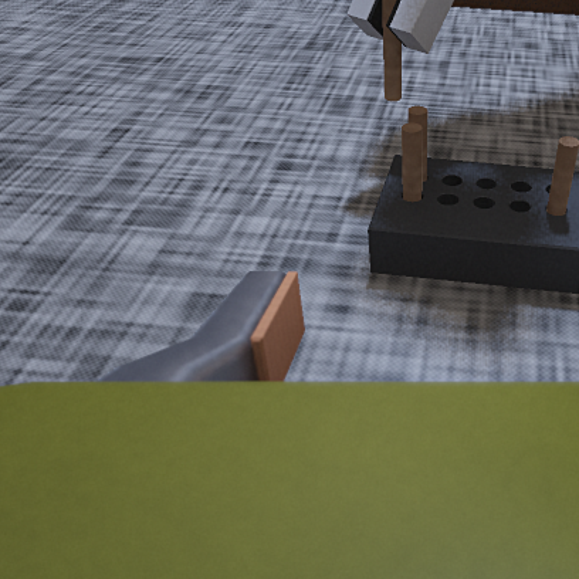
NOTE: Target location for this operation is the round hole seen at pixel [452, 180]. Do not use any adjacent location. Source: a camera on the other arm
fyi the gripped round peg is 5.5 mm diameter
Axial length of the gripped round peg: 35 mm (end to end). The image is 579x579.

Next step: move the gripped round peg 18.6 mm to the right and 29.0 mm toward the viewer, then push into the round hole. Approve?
Yes. It's already straight, so go ahead.
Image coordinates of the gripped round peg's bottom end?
[392, 97]
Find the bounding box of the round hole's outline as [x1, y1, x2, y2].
[441, 174, 462, 185]
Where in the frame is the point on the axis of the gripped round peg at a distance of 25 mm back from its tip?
[392, 15]
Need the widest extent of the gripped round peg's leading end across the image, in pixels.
17 px
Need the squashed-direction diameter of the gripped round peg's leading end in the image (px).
8 px
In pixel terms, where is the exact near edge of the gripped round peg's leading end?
[392, 101]
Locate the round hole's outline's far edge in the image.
[451, 174]
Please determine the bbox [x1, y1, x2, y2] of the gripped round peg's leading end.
[384, 93, 401, 101]
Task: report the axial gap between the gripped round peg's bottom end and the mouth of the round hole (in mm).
12.4 mm
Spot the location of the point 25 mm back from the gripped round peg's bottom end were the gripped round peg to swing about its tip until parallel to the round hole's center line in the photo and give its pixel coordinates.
[390, 14]
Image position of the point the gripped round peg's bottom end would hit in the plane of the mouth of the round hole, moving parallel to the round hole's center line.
[394, 133]
